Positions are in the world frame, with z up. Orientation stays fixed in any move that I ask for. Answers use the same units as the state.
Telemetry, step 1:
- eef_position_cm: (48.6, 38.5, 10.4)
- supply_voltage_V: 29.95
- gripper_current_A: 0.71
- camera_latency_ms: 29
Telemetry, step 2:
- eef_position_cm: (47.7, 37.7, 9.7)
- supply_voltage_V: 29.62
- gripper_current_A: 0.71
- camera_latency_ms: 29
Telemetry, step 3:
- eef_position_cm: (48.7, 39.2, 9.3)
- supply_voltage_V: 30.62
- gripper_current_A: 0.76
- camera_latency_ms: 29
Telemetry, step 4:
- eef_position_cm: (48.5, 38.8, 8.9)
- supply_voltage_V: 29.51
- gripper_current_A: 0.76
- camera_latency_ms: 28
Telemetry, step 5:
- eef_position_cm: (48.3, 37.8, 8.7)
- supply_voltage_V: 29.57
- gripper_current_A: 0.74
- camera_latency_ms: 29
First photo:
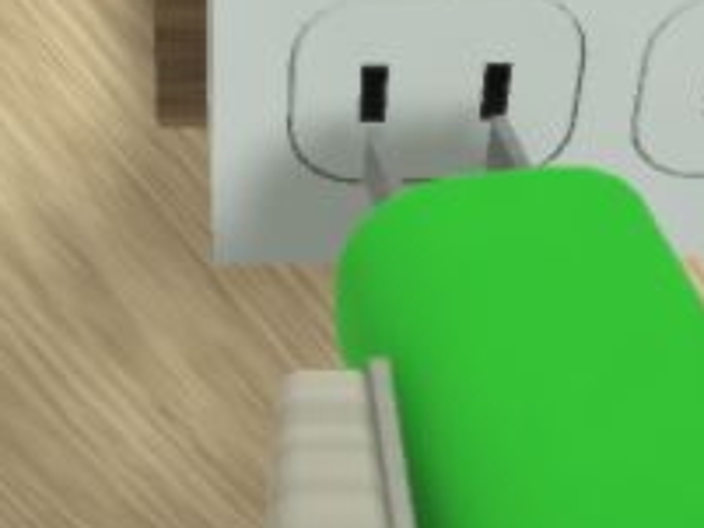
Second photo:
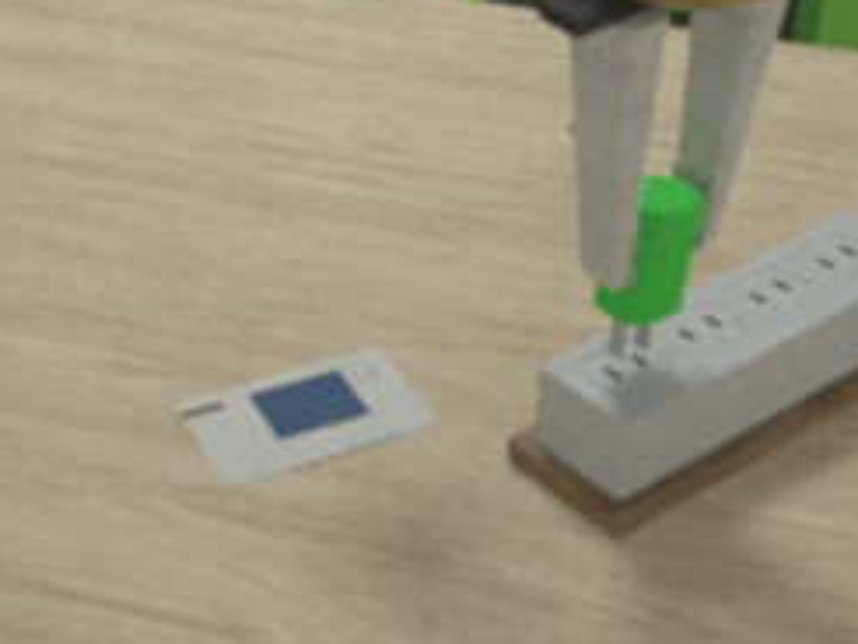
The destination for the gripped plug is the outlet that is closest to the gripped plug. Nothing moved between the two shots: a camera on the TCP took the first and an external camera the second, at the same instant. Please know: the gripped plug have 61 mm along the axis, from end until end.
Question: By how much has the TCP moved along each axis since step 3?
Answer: (-0.4, -1.4, -0.6)

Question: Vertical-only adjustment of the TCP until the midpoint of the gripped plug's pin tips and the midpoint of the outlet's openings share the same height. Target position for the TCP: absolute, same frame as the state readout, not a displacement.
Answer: (48.3, 37.8, 8.0)
